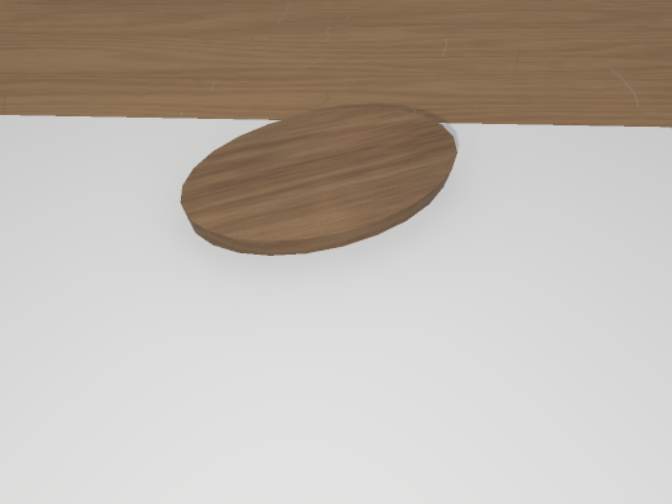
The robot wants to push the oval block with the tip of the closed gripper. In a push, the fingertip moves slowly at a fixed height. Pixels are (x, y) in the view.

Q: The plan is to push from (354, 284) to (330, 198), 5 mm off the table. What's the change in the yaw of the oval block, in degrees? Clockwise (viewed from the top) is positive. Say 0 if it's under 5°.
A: 0
